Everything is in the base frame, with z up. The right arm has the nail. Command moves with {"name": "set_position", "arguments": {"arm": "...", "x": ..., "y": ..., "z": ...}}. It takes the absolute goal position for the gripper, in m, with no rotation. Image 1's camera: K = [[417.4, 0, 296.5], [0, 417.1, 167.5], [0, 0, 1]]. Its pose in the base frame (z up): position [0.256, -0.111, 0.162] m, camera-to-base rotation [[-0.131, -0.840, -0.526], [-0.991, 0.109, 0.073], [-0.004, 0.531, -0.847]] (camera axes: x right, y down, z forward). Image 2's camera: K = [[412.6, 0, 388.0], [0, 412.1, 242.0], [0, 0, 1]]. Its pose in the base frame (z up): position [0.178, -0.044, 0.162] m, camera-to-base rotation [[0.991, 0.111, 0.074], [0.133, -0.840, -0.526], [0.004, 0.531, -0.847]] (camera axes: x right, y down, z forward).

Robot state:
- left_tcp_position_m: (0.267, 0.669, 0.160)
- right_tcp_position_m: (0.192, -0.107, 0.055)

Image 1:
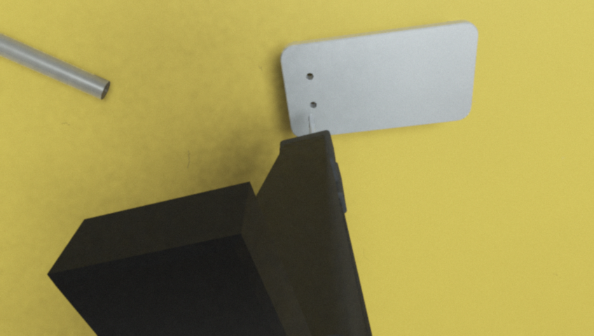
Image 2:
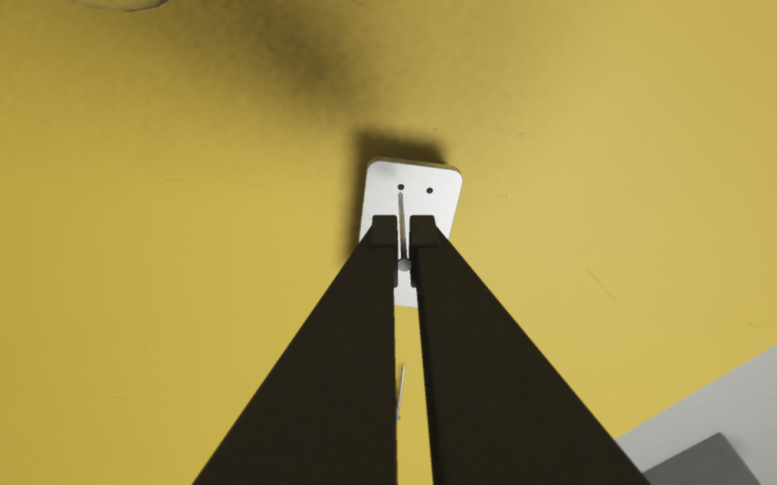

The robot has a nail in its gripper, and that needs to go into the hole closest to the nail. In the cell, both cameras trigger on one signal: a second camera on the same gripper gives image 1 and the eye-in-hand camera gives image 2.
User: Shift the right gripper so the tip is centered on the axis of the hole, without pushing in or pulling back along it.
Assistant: {"name": "set_position", "arguments": {"arm": "right", "x": 0.193, "y": -0.108, "z": 0.055}}
